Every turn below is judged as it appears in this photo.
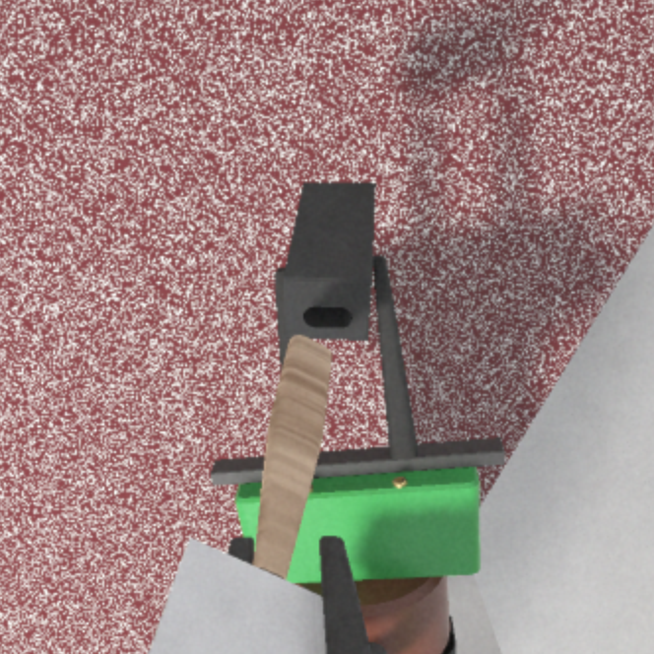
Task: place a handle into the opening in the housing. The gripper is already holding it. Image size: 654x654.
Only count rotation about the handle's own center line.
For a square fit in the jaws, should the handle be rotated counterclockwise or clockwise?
counterclockwise
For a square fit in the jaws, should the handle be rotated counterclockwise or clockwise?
counterclockwise
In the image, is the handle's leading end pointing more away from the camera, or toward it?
away
